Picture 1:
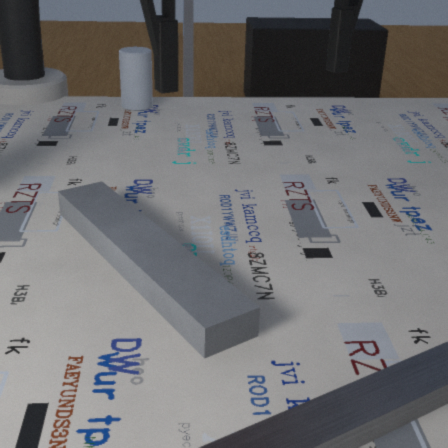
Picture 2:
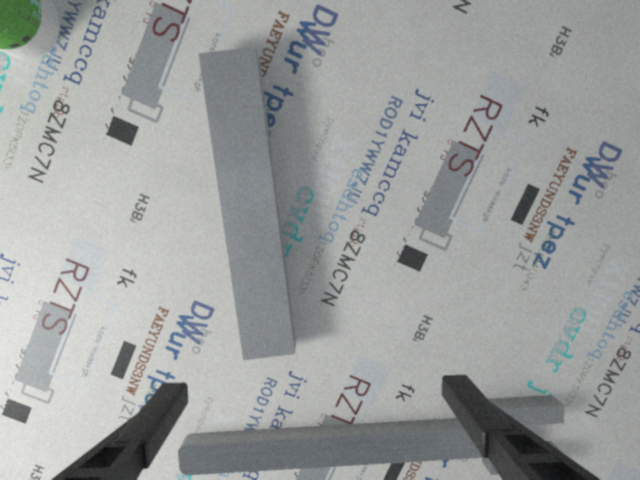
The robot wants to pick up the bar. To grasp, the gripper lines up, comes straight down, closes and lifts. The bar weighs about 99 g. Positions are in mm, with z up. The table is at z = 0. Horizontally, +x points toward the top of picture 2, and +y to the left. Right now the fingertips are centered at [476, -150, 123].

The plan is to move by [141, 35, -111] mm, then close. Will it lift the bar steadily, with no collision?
Yes

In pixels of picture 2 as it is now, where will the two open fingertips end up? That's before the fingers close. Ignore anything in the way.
[182, 69] and [325, 67]

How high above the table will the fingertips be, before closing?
12 mm
